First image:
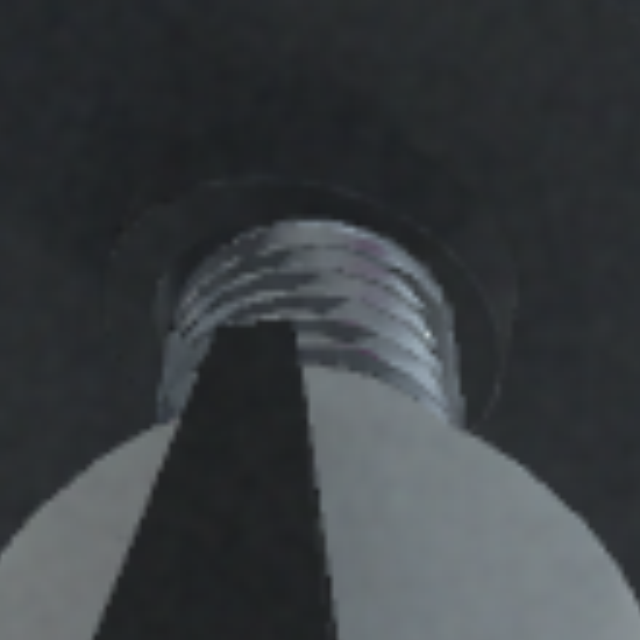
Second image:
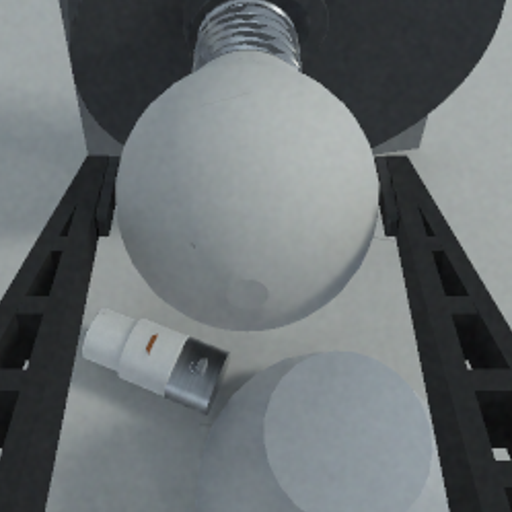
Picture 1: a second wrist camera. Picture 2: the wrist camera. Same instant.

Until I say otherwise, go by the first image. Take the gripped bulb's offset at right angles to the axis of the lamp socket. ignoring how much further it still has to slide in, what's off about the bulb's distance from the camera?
it's too close
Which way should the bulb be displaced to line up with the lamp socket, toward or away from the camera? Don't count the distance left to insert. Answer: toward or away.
away
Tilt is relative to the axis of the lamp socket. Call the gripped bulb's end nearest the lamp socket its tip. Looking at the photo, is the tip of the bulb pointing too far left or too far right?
It's pointing too far left.
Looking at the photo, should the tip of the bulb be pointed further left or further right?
It should be pointed further right.
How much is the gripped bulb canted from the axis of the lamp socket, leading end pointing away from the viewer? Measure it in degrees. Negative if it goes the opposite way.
16
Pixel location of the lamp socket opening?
[299, 338]
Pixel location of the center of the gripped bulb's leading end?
[310, 338]
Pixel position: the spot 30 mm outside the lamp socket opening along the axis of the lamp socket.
[223, 586]
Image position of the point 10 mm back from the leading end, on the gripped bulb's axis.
[310, 398]
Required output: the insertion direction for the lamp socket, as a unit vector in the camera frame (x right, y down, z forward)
[0.20, -0.67, 0.71]
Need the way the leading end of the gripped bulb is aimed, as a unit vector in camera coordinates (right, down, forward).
[0.00, -0.50, 0.87]
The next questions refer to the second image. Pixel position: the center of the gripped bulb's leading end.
[247, 39]
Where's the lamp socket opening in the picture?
[258, 34]
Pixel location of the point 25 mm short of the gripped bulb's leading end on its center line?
[247, 96]
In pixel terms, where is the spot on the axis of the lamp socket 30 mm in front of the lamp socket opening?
[284, 122]
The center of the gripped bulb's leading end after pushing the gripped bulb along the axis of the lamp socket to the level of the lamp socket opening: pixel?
[244, 28]
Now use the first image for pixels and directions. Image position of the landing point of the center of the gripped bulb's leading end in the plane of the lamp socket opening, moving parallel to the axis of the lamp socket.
[320, 307]
